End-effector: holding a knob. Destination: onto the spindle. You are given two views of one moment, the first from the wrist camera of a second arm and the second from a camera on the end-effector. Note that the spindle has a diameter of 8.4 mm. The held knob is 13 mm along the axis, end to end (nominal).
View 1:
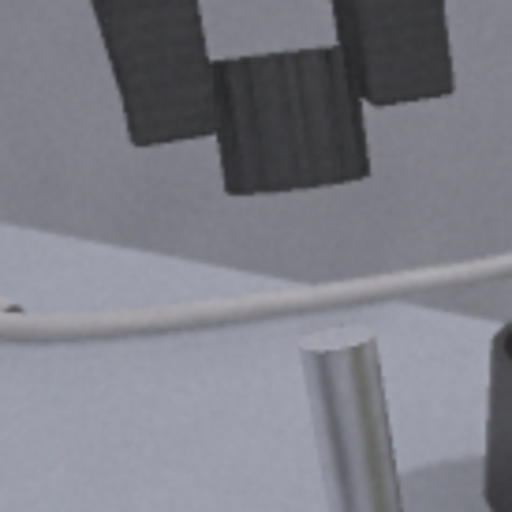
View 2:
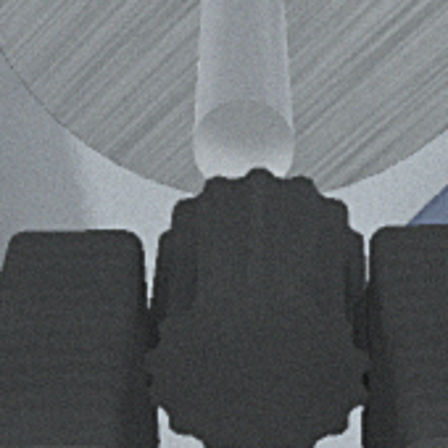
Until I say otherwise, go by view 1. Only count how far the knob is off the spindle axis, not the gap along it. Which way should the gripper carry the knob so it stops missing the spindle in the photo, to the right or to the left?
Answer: It should carry it to the right.
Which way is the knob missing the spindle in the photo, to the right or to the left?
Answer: It's missing it to the left.
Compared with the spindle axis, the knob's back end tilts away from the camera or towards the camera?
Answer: Away
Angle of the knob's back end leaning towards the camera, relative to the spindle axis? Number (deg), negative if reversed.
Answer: -7
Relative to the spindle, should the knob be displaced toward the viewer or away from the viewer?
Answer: Toward the viewer
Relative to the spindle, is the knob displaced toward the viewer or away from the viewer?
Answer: Away from the viewer
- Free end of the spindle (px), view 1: x=336, y=338
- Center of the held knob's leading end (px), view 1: x=298, y=185
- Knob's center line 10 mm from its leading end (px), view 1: x=284, y=87
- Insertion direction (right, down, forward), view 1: [0.13, 0.93, 0.34]
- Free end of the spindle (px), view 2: x=243, y=147
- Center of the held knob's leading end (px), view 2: x=261, y=258
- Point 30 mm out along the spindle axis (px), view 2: x=245, y=347
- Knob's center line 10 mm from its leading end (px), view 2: x=258, y=346
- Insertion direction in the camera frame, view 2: [-0.03, -0.66, 0.75]
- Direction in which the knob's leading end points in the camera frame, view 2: [0.01, -0.74, 0.68]
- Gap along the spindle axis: 16.8 mm
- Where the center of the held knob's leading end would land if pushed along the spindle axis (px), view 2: x=259, y=158
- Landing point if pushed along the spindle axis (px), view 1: x=324, y=338
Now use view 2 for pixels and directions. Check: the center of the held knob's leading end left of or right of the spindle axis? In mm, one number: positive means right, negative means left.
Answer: 1.3
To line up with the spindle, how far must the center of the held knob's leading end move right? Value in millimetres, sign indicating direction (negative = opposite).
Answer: -1.3
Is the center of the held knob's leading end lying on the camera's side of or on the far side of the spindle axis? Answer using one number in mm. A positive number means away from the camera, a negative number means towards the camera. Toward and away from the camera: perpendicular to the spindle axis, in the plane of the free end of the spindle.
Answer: 0.9
